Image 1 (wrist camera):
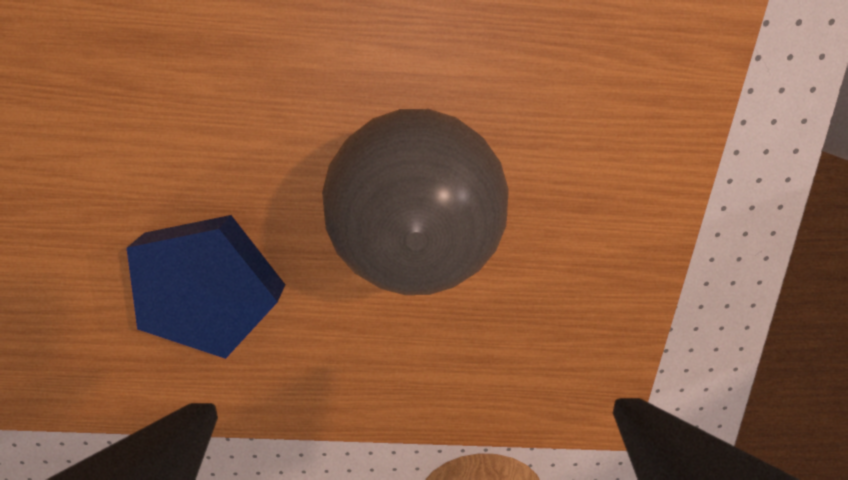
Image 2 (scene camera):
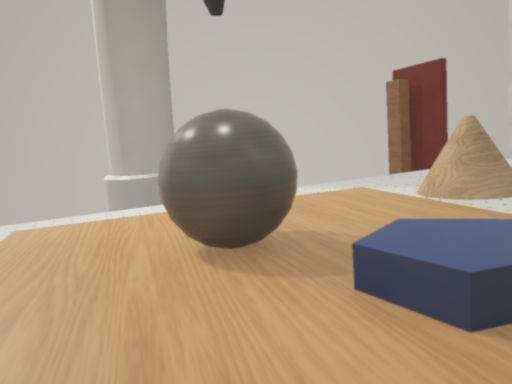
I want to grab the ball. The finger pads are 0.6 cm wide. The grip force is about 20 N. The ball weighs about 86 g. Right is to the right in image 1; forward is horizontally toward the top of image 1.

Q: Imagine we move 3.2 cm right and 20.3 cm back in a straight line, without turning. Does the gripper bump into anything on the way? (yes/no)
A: no
